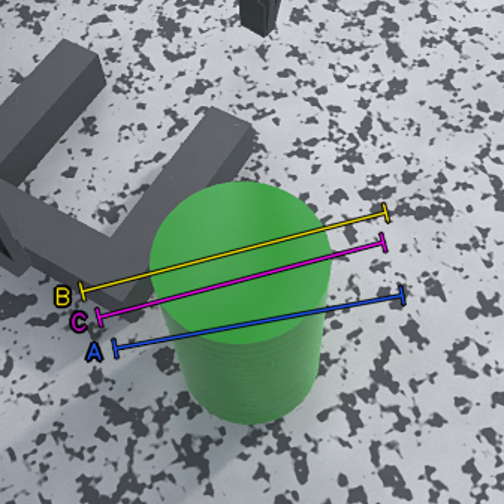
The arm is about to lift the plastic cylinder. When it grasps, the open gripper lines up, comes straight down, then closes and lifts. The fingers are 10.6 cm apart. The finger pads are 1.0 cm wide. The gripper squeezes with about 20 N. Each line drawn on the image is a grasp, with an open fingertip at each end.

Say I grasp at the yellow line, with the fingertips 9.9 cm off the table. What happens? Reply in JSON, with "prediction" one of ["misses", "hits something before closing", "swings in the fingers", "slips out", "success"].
{"prediction": "misses"}
